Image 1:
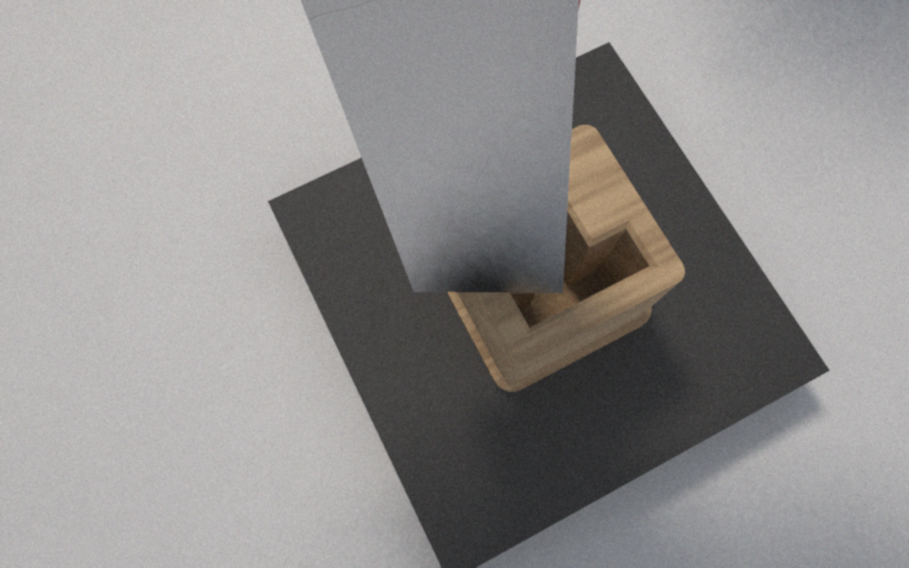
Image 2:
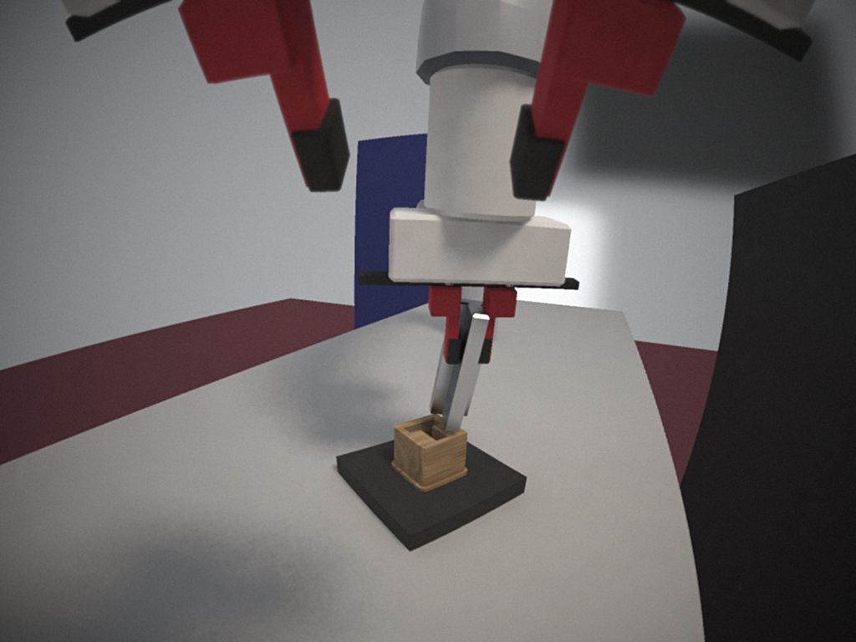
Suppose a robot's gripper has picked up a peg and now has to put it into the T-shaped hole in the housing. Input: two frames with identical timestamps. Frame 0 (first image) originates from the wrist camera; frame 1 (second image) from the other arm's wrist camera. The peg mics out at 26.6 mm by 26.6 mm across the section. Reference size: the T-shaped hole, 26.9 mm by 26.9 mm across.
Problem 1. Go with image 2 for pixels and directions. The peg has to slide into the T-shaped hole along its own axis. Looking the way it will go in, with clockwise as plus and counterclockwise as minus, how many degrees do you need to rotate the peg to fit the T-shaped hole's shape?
-30°
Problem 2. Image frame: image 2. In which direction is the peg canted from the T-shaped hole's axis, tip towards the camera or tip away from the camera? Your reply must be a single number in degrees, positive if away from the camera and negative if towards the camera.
10
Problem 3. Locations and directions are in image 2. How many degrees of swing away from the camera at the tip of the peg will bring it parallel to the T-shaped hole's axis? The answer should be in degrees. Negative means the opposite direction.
-10
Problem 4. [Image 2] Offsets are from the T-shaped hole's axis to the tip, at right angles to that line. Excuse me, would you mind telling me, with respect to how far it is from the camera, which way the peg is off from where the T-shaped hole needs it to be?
Too far from the camera
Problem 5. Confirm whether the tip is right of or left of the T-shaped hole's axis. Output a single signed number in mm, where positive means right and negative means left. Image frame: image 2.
12.7
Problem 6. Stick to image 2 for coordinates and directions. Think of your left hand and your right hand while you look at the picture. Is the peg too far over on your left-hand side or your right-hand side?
It's too far over on the right-hand side.
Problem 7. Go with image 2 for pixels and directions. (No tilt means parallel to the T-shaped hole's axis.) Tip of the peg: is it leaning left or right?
Left.
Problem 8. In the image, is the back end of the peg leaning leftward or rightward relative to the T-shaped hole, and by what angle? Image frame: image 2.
Rightward, 9°
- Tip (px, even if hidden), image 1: (490, 232)
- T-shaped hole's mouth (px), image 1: (556, 236)
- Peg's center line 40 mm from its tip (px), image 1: (470, 78)
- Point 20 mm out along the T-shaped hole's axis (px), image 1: (572, 197)
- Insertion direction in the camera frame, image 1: [0.01, 0.27, 0.96]
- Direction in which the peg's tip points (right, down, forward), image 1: [0.12, 0.45, 0.88]
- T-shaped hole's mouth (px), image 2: (430, 429)
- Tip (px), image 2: (449, 420)
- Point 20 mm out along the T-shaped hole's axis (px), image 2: (431, 403)
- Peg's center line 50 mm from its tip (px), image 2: (464, 358)
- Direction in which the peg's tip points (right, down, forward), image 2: [-0.17, 0.91, 0.39]
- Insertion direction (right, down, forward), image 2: [-0.03, 0.98, 0.22]
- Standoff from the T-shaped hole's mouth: 6.1 mm
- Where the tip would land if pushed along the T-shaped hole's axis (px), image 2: (448, 428)
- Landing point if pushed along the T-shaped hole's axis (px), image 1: (489, 242)
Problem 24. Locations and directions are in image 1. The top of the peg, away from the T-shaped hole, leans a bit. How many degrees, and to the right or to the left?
9° to the left
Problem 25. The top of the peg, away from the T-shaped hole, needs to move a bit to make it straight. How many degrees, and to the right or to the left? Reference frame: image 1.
9° to the right
